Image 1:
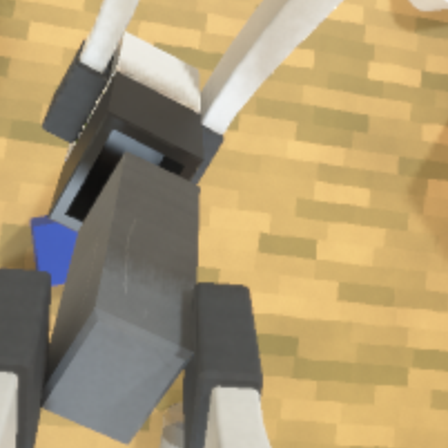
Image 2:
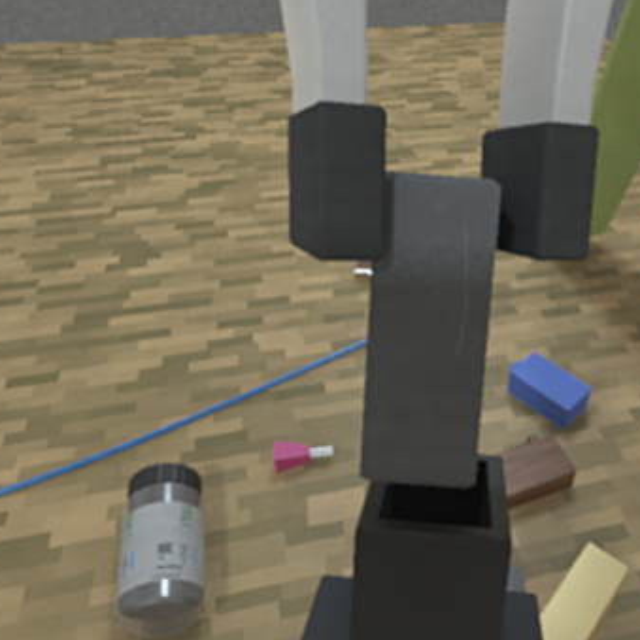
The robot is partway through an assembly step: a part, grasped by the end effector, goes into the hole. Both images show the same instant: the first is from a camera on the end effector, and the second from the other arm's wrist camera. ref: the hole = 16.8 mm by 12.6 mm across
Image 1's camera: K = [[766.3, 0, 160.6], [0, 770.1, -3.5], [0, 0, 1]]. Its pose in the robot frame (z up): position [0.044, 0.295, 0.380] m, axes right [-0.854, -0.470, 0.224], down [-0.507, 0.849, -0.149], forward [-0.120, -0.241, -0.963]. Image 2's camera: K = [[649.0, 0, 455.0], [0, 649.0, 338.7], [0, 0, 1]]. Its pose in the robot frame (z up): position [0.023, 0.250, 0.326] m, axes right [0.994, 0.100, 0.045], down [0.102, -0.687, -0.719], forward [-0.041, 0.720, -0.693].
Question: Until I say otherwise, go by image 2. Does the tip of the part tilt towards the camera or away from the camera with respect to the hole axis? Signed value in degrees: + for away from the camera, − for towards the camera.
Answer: -6
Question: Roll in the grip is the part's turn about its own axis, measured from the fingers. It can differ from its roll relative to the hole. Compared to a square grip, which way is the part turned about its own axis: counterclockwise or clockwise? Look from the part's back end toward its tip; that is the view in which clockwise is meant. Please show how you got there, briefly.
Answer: Across its tip, its midline runs from [375, 456] to [465, 463]
Square in the fingers, that would run from [377, 463] to [461, 456]
So it's rolled about 23° clockwise
Final answer: clockwise
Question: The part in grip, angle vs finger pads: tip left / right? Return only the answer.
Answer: left
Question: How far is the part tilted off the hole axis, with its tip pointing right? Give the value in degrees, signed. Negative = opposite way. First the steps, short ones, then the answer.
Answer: Tip at [420, 459]
30 mm back along its center line: [439, 205]
If it were straight, that would be at [440, 205]
The difference has a component of 2.4 px left
At about 9.12 px/mm, that's 2.4 / 9.12 = 0.3 mm
Its back end leans asin(0.3 / 30) = 1° that way, so its tip points right
Final answer: 1
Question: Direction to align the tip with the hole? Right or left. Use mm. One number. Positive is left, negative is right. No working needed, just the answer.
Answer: -2.4
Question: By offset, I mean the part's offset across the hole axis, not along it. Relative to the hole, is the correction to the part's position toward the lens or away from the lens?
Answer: Away from the lens
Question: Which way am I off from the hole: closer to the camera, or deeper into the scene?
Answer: Closer to the camera.
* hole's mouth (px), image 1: [124, 190]
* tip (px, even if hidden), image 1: [138, 206]
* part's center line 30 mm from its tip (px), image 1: [114, 365]
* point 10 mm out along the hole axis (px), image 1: [119, 225]
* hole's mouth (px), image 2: [438, 486]
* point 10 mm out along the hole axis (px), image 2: [445, 410]
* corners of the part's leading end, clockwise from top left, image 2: [382, 436], [464, 442], [466, 487], [367, 480]
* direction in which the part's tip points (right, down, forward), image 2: [-0.08, 0.98, 0.17]
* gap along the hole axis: 3.7 mm
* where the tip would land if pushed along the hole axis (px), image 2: [418, 488]
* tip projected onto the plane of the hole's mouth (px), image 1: [139, 193]
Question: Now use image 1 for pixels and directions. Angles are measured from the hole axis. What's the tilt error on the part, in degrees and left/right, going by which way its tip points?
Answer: 2° right
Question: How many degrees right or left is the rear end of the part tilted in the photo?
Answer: 2° left.
